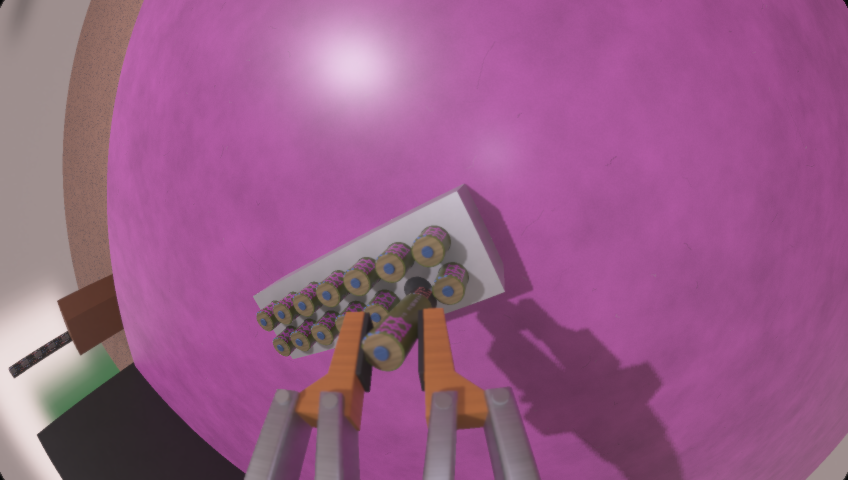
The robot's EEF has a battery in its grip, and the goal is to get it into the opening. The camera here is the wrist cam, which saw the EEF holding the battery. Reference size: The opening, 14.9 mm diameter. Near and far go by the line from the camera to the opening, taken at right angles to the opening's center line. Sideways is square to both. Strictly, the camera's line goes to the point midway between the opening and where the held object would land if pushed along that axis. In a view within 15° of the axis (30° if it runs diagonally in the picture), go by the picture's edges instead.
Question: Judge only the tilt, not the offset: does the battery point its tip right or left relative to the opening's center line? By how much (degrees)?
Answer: Right, 4°

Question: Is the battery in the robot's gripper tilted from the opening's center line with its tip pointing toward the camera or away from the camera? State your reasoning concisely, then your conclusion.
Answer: Tip at [421, 301]
50 mm back along its center line: [382, 352]
If it were straight, that would be at [385, 372]
The difference has a component of 14.7 px toward the camera
At about 2.2 px/mm, that's 14.7 / 2.2 = 6.7 mm
Its tail end leans asin(6.7 / 50) = 8° that way, so its tip points away from the camera
Answer: Away

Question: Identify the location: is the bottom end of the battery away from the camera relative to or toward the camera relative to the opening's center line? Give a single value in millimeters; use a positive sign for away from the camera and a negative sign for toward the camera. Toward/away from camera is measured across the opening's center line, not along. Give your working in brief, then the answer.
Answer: Tip at [421, 301], opening at [418, 290]
Gap along the axis ≈ 10.9 mm
Pushed straight in, it lands at [427, 291]
Its miss has a component of 3.4 px toward the camera
Scale that way ≈ 1.77 px/mm
Offset = 3.4 / 1.77 = 1.9 mm
Answer: -1.9

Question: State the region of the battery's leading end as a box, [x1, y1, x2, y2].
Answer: [407, 286, 437, 315]

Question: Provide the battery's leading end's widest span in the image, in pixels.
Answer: 31 px

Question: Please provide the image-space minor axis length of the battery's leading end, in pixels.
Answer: 28 px

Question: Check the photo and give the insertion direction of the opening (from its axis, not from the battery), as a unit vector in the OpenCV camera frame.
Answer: [0.23, -0.28, 0.93]

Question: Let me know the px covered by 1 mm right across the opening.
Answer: 2.0

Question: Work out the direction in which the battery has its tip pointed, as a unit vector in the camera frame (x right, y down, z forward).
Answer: [0.24, -0.13, 0.96]
